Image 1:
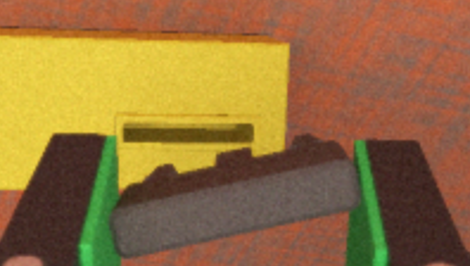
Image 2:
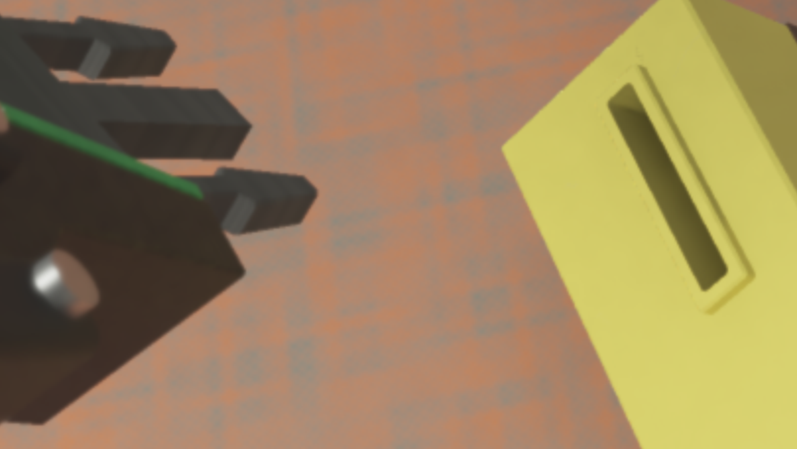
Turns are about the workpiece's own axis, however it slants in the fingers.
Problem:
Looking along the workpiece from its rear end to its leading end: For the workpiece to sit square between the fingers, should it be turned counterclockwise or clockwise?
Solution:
Clockwise
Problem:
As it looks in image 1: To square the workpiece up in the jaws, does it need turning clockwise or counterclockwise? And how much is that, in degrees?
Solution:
14° clockwise
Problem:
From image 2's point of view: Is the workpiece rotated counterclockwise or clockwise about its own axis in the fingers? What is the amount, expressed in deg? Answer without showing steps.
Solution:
14° counterclockwise
